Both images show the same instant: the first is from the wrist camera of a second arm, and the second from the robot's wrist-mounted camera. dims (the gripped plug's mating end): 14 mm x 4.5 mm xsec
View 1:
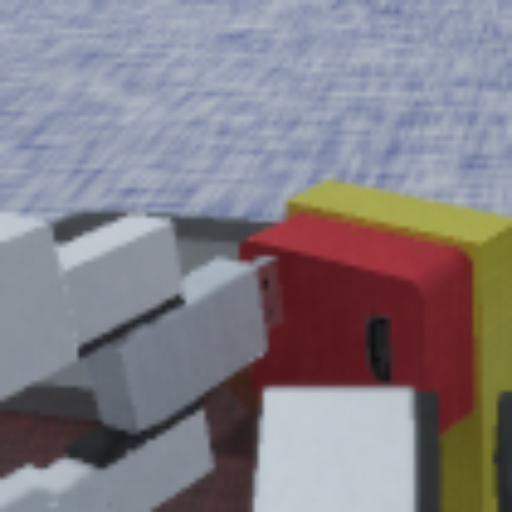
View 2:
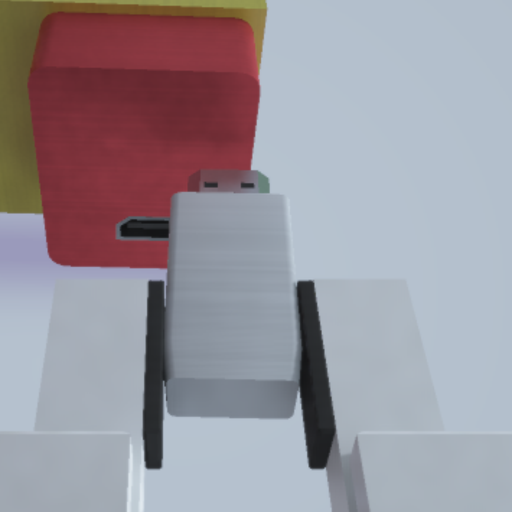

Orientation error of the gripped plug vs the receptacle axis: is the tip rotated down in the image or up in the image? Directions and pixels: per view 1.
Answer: Up

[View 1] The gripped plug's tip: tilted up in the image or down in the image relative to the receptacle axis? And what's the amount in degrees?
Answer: Up, 2 degrees

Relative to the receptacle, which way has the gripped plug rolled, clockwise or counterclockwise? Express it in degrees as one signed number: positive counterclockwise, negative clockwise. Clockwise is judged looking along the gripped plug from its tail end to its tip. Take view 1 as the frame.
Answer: +2

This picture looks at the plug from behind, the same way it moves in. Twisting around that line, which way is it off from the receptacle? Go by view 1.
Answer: Counterclockwise.

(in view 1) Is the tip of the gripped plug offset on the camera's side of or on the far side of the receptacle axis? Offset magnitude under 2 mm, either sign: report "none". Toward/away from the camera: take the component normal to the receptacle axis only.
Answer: Far side

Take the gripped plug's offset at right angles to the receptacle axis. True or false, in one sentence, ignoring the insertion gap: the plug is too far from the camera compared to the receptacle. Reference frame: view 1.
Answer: True, it is too far from the camera.
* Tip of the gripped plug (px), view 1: [271, 286]
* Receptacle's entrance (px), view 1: [378, 348]
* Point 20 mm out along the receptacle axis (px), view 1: [317, 389]
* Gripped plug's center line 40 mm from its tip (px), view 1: [132, 373]
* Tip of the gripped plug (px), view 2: [228, 178]
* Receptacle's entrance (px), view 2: [156, 228]
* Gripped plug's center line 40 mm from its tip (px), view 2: [231, 366]
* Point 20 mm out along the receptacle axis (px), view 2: [153, 304]
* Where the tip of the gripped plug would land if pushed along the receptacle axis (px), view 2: [226, 149]
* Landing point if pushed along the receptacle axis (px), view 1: [297, 272]

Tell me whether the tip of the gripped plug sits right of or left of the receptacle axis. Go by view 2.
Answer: Right
